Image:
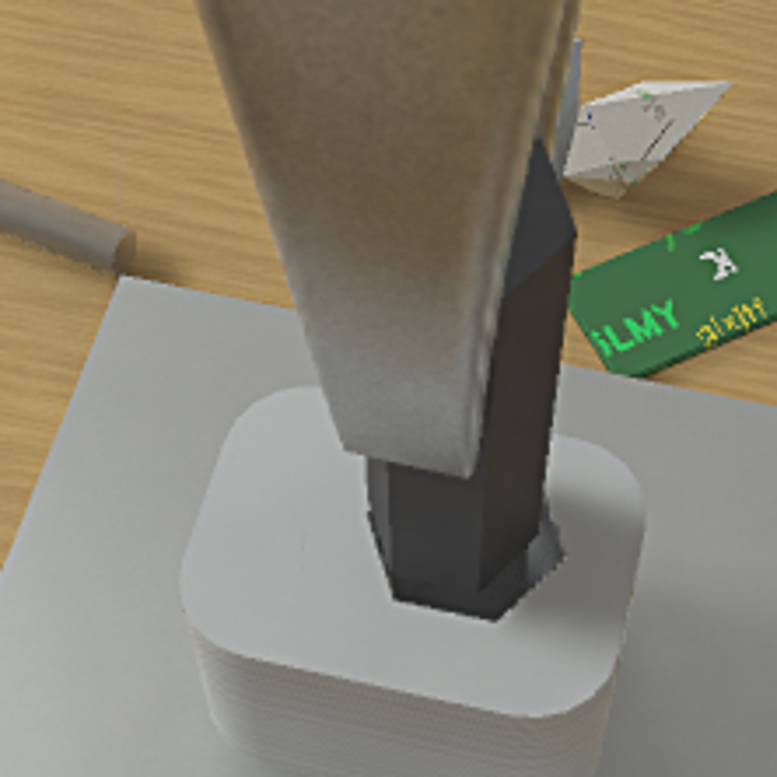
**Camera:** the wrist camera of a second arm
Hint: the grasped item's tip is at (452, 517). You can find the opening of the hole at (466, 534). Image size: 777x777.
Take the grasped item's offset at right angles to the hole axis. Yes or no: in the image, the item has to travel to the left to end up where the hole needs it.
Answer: No
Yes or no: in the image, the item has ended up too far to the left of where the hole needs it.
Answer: Yes
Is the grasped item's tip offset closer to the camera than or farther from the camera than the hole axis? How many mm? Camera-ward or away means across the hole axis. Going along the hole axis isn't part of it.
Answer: 0 mm
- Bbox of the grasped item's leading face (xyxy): [370, 444, 534, 592]
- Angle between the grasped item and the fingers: 4°
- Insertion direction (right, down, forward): [-0.01, 0.50, 0.86]
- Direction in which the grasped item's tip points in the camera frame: [-0.02, 0.44, 0.90]
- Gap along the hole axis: 4 mm
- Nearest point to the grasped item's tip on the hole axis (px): (466, 519)
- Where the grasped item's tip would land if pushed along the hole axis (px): (452, 531)
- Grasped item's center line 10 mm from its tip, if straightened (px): (452, 474)
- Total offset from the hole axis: 2 mm
